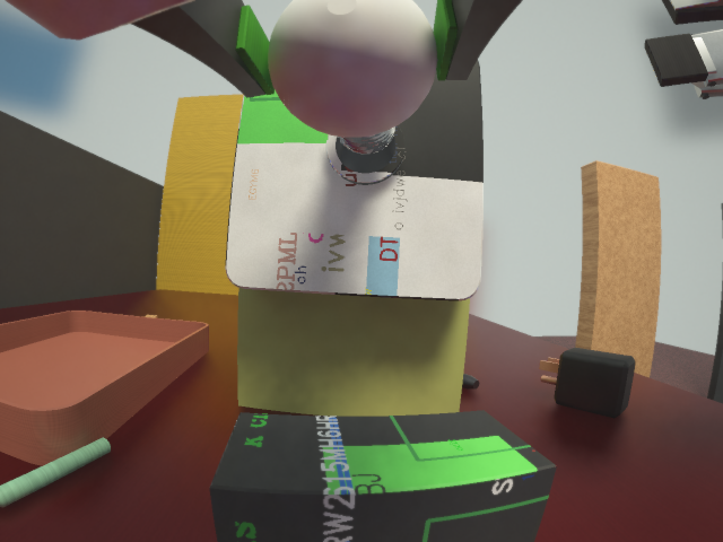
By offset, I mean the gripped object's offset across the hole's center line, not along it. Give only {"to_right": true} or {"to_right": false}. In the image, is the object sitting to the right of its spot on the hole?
{"to_right": true}

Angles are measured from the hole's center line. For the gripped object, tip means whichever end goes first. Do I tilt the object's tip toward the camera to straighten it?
No.

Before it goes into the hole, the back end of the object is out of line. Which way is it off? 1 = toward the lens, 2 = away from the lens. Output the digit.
2

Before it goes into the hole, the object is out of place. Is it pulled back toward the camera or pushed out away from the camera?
Pushed out

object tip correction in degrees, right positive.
-3

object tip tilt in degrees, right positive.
3
